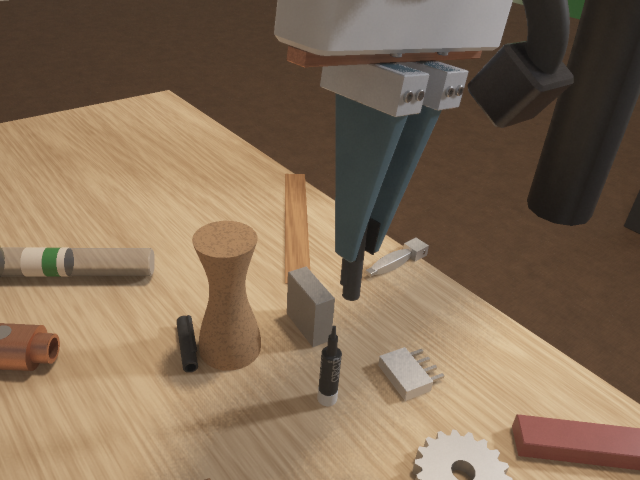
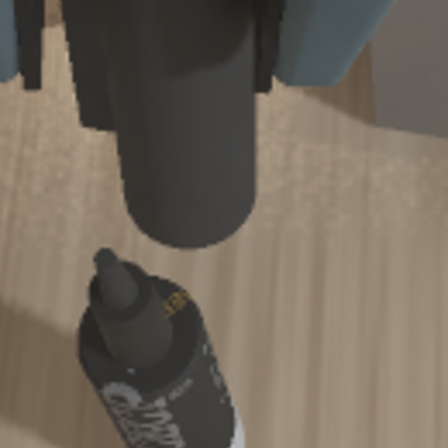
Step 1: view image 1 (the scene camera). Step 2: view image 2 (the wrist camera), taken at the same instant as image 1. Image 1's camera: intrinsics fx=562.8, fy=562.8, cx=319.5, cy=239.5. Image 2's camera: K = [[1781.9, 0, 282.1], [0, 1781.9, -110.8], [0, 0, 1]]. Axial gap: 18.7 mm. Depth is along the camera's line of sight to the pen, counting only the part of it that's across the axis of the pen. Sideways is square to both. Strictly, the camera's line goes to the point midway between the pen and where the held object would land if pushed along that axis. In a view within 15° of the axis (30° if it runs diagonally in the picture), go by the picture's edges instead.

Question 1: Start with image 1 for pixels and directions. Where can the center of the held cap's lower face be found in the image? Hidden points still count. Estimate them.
(350, 296)

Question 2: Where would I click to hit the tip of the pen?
(334, 326)

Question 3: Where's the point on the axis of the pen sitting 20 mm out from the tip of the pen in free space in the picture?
(336, 299)

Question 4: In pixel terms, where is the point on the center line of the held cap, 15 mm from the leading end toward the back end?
(353, 273)

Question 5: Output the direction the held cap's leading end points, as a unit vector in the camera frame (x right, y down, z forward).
[-0.06, 0.88, 0.47]

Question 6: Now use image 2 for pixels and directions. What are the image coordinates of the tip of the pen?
(104, 258)

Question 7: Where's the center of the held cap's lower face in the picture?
(190, 189)

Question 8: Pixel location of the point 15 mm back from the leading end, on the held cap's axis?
(183, 88)

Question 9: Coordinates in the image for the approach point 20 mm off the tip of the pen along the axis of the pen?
(62, 165)

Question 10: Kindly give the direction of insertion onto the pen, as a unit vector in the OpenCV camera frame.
[0.07, 0.52, 0.85]

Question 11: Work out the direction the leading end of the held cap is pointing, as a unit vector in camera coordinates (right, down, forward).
[-0.01, 0.59, 0.81]

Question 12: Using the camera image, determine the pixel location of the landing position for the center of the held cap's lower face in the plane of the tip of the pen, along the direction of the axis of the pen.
(216, 274)

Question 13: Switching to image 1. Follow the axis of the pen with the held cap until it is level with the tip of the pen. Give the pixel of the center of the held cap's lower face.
(348, 320)

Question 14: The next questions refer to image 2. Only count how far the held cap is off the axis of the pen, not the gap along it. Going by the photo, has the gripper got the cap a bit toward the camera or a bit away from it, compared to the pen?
A bit toward the camera, 5.0 mm.

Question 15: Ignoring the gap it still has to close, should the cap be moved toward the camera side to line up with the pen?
No

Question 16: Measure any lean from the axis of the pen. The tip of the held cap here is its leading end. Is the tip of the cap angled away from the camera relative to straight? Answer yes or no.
no

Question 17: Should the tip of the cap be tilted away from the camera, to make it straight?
Yes

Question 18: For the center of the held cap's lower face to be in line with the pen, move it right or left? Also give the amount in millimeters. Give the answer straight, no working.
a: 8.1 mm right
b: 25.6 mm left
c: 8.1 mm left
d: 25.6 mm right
c

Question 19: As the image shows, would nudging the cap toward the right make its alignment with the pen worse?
Yes

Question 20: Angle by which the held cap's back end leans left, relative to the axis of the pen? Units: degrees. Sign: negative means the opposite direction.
-6

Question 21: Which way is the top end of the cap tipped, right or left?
It's tipped right.
